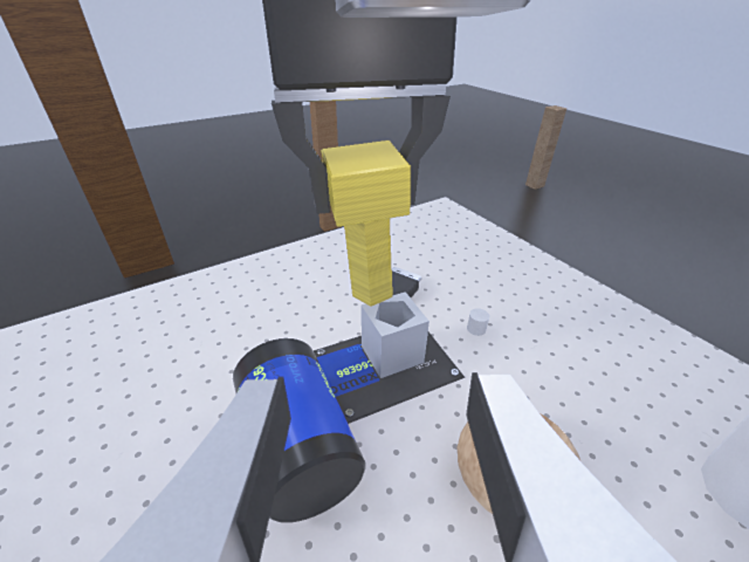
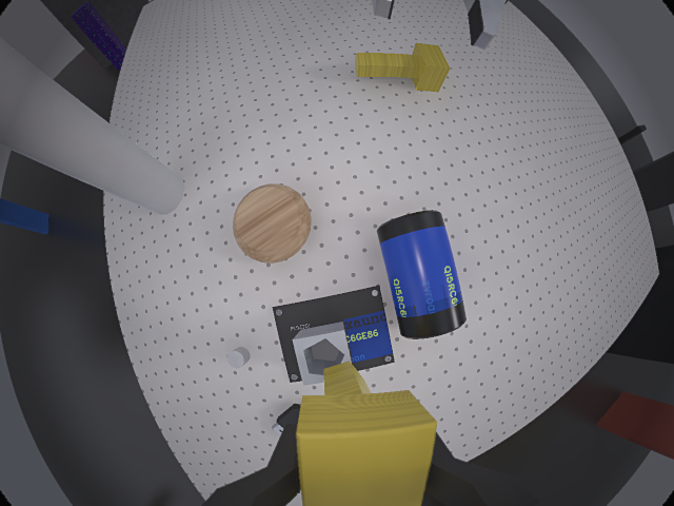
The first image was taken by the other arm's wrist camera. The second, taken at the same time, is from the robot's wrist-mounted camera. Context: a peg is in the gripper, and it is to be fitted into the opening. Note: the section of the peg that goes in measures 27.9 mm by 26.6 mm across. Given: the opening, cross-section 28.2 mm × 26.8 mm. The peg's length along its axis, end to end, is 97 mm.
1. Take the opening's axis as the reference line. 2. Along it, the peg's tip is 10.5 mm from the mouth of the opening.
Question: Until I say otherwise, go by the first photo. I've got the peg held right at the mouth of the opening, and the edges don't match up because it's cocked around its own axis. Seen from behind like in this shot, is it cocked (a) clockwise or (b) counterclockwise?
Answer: a
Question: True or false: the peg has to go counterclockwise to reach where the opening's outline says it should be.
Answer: True.
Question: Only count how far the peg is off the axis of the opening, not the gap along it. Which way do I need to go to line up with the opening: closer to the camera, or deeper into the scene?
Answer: Closer to the camera.
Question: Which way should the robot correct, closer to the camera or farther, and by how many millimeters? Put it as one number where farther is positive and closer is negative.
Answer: -8.4 mm
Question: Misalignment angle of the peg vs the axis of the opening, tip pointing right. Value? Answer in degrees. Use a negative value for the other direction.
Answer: 4
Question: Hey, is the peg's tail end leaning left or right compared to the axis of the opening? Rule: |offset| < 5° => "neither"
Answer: neither
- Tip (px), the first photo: (372, 292)
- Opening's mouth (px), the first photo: (394, 312)
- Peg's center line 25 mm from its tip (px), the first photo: (370, 263)
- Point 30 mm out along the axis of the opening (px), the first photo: (396, 278)
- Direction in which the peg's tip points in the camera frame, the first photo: [0.05, 0.79, 0.61]
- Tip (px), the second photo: (342, 380)
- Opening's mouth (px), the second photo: (323, 359)
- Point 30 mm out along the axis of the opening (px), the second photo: (320, 373)
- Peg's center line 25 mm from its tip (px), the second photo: (345, 396)
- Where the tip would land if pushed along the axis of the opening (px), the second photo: (341, 375)
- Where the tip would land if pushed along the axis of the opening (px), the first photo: (372, 304)
